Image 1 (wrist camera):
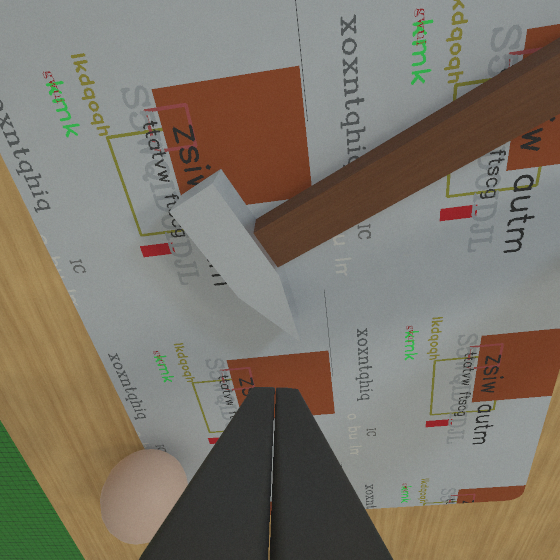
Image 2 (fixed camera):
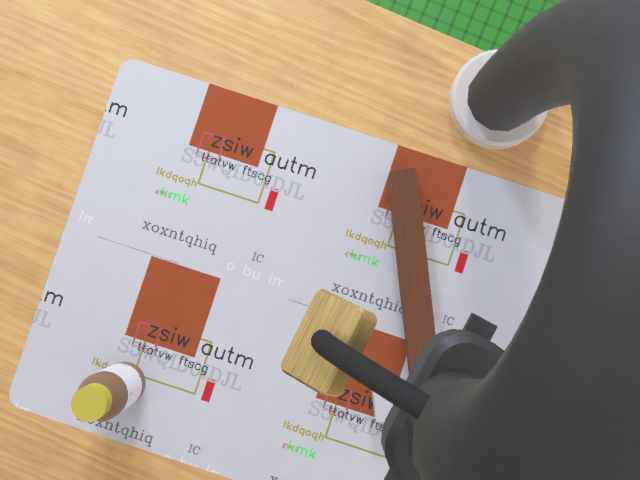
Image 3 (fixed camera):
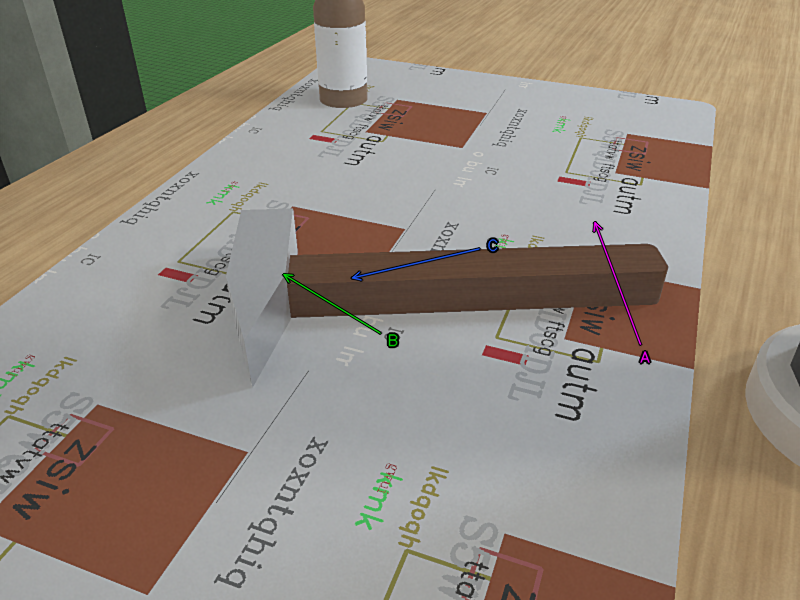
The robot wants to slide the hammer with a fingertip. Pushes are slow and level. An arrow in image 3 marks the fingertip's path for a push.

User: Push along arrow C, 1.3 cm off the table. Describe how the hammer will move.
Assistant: It slides, and turns clockwise by about 20° (seen from above).
